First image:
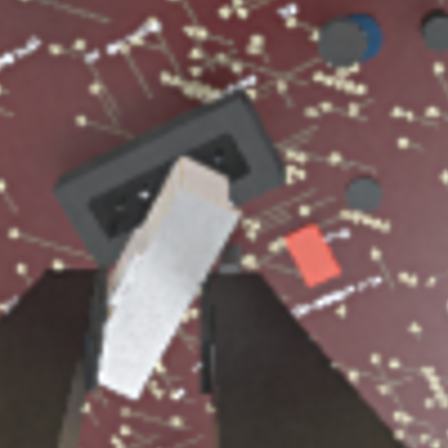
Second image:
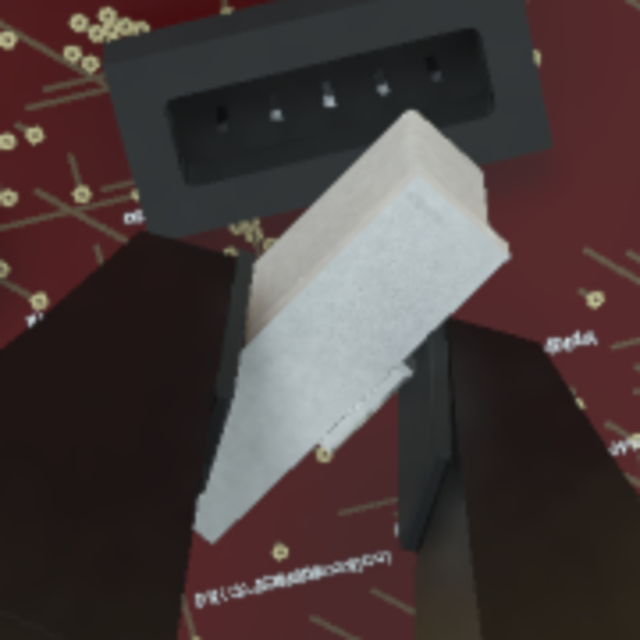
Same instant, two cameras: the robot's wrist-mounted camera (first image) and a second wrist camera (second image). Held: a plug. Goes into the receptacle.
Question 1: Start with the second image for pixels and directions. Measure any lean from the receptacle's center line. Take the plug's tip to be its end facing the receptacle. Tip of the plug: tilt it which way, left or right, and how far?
6° to the left
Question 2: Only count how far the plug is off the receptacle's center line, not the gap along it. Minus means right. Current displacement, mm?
3.3 mm
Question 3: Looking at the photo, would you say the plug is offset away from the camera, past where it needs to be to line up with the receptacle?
Yes
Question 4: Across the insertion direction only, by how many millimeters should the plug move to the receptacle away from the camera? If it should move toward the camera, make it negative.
-1.4 mm
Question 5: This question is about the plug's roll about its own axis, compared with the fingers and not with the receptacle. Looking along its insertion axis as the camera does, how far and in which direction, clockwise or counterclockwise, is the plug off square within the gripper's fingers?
It's 26° clockwise off square in the fingers.
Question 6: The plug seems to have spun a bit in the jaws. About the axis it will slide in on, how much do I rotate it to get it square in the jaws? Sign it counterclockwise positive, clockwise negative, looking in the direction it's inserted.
26°
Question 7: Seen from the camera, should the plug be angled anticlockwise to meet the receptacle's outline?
No
